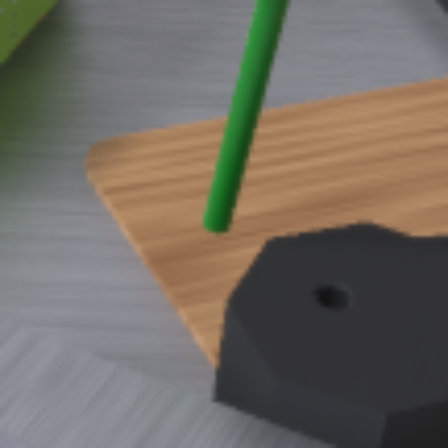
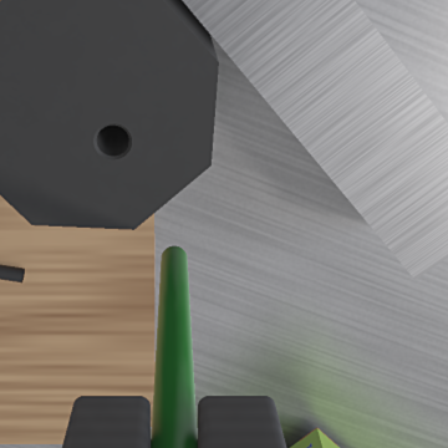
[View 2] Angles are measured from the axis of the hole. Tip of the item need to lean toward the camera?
Yes
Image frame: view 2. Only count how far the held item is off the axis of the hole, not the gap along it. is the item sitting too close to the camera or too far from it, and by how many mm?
too far from the camera, 18.7 mm
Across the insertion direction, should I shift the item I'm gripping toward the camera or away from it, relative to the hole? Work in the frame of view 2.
I should shift it toward the camera.
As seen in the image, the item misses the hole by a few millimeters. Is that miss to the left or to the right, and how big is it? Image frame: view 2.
To the right, 11.1 mm
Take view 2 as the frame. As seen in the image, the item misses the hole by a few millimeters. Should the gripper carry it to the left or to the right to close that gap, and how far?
To the left, 11.1 mm
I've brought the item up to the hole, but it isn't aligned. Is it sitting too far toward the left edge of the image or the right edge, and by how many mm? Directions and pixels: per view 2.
The right edge, 11.1 mm
